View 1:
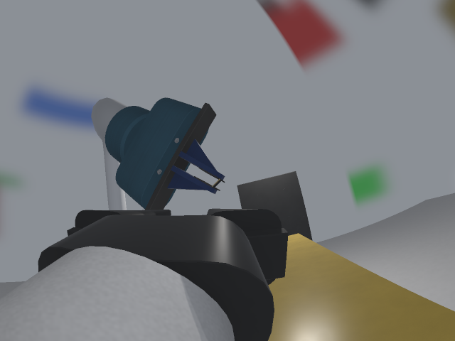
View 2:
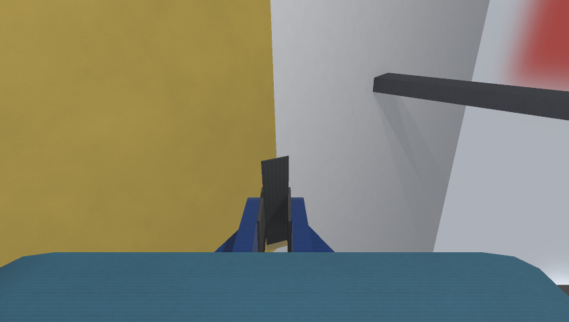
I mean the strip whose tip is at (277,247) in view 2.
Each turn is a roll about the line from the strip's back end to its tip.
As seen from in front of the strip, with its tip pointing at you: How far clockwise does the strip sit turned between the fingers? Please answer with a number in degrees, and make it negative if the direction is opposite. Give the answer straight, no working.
17

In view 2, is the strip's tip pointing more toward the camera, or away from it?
away
